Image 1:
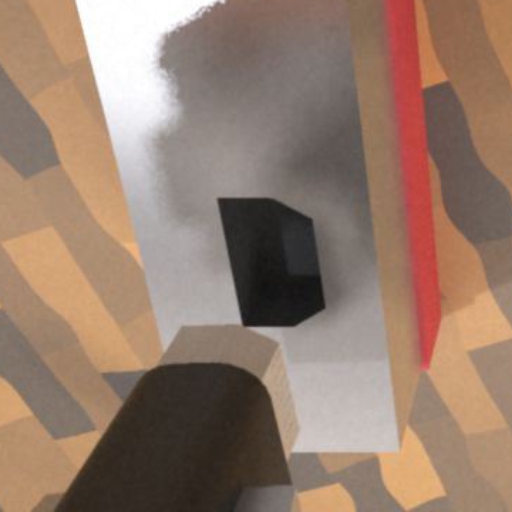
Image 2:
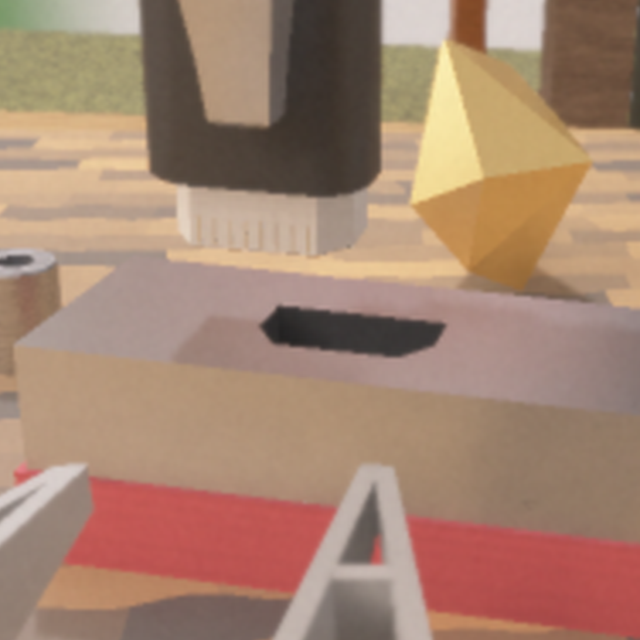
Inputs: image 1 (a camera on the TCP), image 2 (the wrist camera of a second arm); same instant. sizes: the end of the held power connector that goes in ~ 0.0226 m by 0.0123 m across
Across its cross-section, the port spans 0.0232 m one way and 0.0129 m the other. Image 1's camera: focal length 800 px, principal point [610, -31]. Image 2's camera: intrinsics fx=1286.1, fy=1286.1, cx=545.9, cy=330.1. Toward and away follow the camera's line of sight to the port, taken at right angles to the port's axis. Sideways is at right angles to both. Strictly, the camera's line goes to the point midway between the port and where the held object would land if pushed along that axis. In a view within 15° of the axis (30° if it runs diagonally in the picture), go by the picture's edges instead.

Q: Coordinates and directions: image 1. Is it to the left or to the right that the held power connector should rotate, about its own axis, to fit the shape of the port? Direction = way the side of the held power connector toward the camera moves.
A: Right
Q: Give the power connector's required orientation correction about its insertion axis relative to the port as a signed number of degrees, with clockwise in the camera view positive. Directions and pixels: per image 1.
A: 2.3°
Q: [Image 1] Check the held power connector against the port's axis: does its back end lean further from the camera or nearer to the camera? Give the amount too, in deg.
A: 0.0 degrees
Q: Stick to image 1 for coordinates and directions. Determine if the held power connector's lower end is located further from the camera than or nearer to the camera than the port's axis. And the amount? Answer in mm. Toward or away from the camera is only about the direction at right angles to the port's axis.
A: Further, 10 mm
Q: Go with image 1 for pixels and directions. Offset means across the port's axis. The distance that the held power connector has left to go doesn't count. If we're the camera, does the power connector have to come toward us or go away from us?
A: toward us
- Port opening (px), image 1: [274, 264]
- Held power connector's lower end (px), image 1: [245, 387]
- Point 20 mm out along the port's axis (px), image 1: [211, 379]
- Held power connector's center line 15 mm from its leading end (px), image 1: [193, 493]
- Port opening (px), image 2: [349, 332]
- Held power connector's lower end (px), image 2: [268, 236]
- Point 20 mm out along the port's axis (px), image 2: [349, 182]
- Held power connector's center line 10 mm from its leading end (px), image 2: [266, 160]
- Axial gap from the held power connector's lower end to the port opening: 11 mm
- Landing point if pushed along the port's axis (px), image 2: [270, 320]
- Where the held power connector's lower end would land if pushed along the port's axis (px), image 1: [278, 323]
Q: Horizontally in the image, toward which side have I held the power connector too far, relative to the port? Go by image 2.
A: The left.
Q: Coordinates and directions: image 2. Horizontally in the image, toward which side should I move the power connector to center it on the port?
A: The right.
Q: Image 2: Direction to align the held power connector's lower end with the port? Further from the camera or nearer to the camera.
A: Nearer
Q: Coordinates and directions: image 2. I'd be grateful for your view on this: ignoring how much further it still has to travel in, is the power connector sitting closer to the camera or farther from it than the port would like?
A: farther
